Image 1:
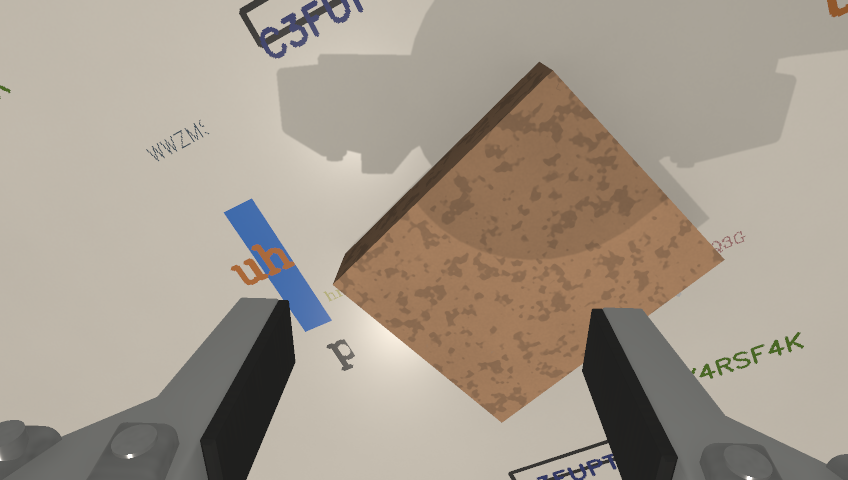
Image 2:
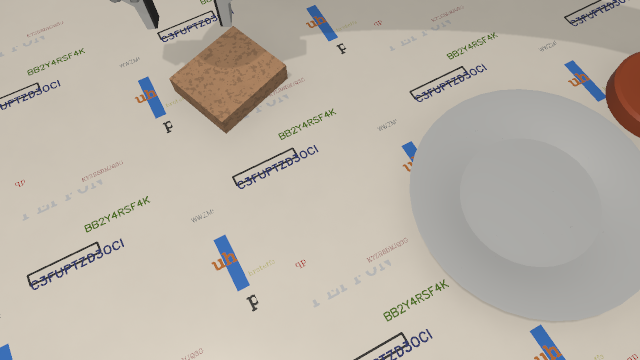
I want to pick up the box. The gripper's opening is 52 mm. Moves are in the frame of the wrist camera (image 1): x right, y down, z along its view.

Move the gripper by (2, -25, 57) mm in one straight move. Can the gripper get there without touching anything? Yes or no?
No
